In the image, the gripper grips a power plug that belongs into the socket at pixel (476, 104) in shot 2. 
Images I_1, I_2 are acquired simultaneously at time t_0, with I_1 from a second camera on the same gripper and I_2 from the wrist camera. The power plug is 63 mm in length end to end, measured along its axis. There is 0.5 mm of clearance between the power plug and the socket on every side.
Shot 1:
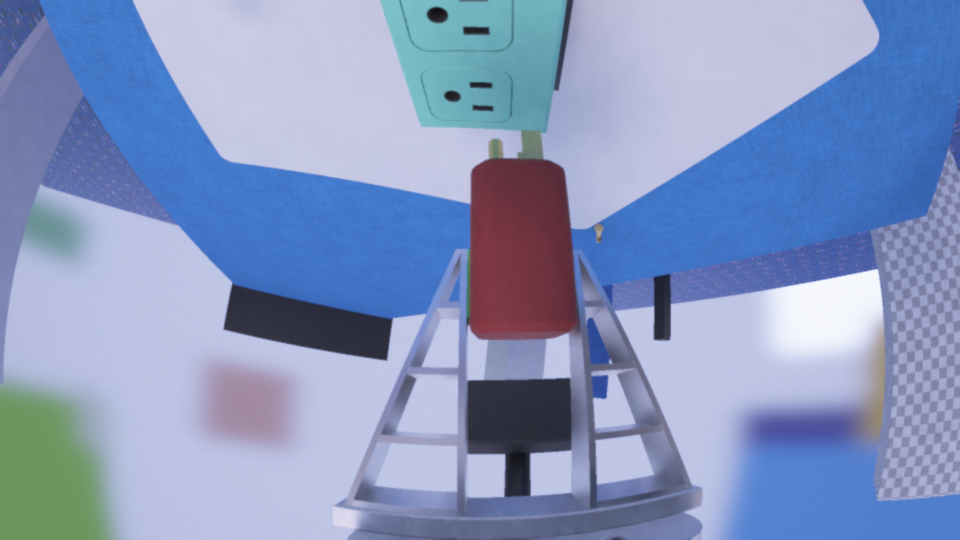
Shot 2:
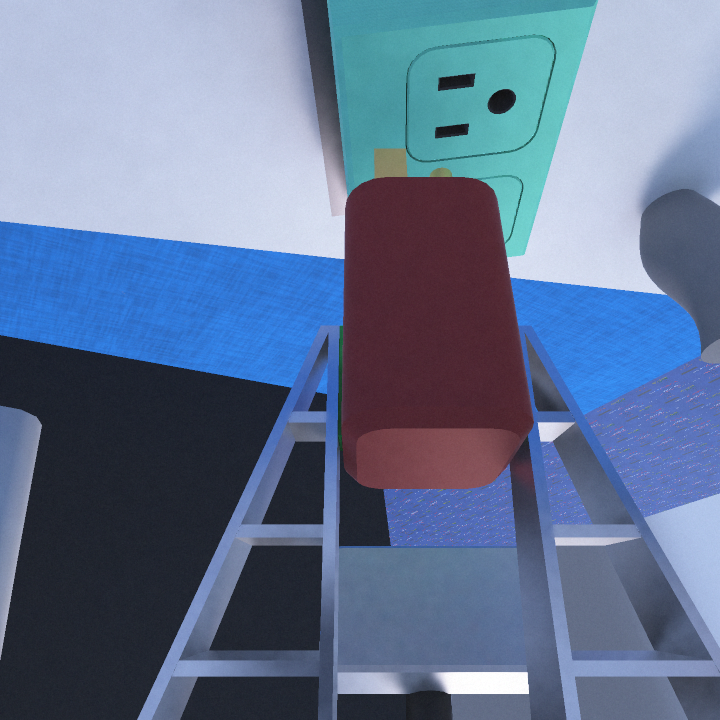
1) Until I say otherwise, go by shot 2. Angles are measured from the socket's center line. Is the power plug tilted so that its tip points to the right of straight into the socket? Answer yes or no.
yes
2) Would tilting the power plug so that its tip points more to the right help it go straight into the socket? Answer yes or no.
no
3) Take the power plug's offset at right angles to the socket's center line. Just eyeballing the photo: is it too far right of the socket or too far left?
It's too far left.
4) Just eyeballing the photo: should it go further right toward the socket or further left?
It should go further right.
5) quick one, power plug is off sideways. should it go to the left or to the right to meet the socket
to the right
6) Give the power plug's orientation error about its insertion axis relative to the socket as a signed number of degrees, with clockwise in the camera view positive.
3°
